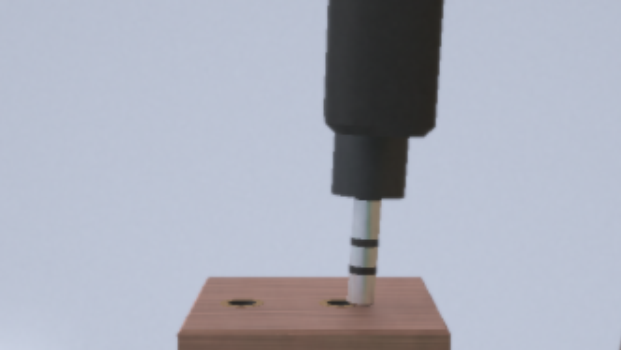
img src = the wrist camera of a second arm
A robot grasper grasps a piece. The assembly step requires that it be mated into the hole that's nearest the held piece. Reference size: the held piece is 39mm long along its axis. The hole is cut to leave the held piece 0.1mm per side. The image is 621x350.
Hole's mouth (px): (340, 303)
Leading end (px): (360, 305)
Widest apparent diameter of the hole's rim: 29 px
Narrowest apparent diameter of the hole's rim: 6 px
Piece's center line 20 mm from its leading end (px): (371, 145)
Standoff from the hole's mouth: 0.2 mm
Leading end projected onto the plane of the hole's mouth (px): (360, 307)
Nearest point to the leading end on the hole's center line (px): (340, 301)
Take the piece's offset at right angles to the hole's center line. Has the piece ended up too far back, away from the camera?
No
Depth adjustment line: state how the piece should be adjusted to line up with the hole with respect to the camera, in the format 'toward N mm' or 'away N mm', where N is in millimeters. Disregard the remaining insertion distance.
away 2.5 mm
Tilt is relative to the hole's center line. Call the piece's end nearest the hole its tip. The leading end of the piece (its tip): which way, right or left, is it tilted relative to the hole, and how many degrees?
Left, 3°
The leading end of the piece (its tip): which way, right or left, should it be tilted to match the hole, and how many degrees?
Right, 3°
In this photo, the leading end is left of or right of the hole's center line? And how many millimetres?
Right, 2.6 mm
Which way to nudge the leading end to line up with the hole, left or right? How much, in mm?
Left, 2.6 mm
